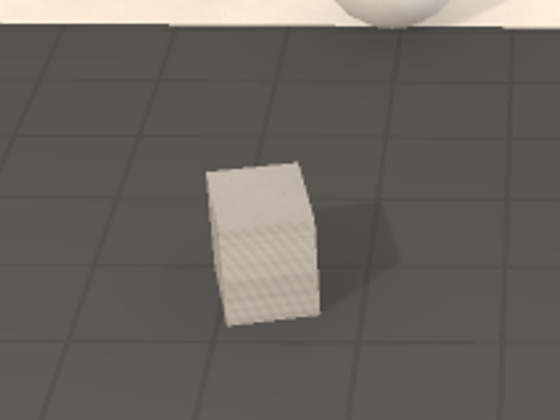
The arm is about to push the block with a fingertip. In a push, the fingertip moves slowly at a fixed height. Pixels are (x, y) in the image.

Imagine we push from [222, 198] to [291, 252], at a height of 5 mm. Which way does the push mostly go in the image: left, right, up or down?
right

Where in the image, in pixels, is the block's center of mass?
[263, 243]

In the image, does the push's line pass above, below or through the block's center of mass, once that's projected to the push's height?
Above it

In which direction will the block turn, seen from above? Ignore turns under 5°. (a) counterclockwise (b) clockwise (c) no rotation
b
